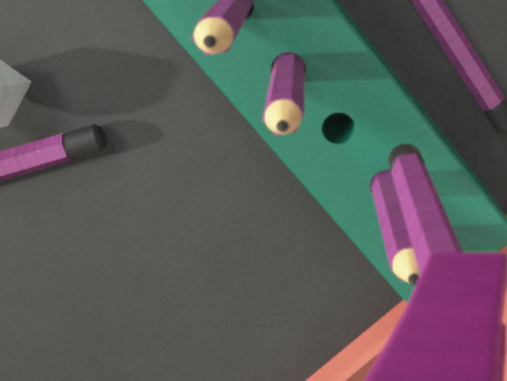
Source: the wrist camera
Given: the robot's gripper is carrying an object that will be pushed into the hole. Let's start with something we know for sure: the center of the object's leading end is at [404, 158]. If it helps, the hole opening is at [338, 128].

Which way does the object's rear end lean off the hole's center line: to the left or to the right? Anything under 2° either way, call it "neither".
neither

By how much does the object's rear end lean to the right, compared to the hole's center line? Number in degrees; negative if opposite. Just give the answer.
-1

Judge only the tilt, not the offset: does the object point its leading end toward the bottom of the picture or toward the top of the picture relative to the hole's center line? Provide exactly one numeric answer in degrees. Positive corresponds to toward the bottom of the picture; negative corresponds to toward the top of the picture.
1

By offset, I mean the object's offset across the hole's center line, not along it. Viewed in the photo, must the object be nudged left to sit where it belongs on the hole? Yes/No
Yes

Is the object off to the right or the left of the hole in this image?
The right

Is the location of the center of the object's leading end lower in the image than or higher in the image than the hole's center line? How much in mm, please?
lower, 2.2 mm

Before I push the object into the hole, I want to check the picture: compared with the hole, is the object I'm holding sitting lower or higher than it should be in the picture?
lower
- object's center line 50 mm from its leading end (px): [428, 223]
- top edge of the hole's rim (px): [337, 112]
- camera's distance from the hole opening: 24.8 cm

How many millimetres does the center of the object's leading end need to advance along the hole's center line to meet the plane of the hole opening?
Unclear from nearly end-on: about 13 to 39 mm. A side view would help.
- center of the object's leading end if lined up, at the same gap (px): [342, 154]
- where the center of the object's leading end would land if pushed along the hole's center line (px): [394, 132]
